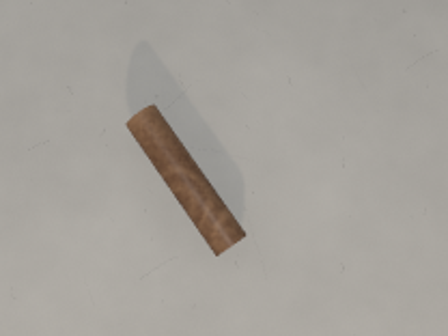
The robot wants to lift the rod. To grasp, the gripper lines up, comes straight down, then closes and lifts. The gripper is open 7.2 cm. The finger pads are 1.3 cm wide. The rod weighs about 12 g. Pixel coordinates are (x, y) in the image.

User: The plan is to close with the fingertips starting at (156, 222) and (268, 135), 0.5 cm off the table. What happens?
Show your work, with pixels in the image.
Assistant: Way in: clear.
The fingers overlap it by 1.3 cm from their tips.
Width at the pads: 1.8 cm
Once gripped, the pads press on it head-on.
Weight: about 12 g
Center of mass: (185, 179), 0.8 cm horizontally from the middle of where it's gripped
The pads can hold that.
Answer: It's held firmly, and lifts cleanly.
